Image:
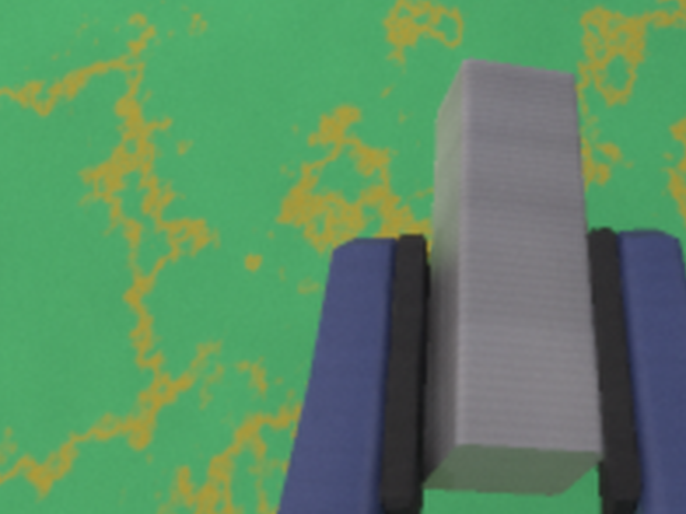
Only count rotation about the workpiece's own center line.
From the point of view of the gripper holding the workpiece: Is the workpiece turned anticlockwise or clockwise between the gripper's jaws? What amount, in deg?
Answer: 17° clockwise
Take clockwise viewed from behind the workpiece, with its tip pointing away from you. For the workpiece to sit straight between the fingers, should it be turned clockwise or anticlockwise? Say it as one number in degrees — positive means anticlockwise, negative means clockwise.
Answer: 17
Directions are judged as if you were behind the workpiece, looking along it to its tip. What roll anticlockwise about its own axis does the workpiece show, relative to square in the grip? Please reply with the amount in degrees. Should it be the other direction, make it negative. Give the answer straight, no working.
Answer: -17
